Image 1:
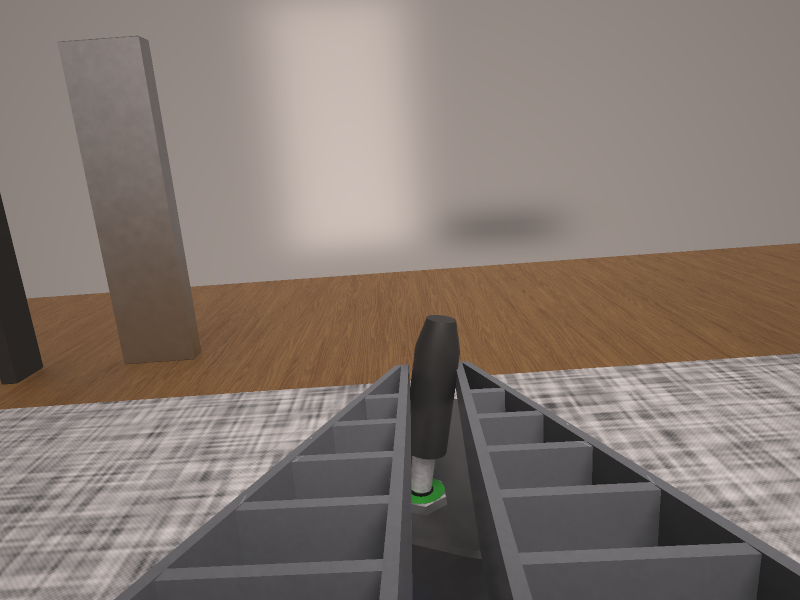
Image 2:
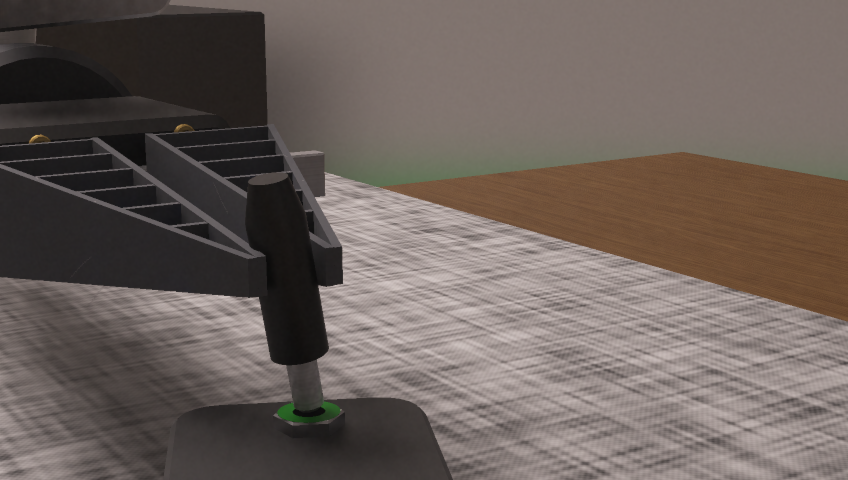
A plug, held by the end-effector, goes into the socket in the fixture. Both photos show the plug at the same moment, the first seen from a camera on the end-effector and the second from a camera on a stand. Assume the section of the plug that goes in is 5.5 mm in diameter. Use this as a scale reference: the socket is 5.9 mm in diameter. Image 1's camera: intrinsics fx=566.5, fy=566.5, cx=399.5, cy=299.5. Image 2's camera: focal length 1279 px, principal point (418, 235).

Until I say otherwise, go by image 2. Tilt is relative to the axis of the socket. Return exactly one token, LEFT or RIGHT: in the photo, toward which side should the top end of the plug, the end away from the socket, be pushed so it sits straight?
RIGHT
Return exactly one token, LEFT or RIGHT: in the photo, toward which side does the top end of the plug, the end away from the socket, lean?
LEFT
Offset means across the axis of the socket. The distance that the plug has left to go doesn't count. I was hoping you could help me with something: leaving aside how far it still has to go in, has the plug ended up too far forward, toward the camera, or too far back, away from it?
back
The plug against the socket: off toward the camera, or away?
away
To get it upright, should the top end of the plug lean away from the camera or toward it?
away
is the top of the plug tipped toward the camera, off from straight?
yes
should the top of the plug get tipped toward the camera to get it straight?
no
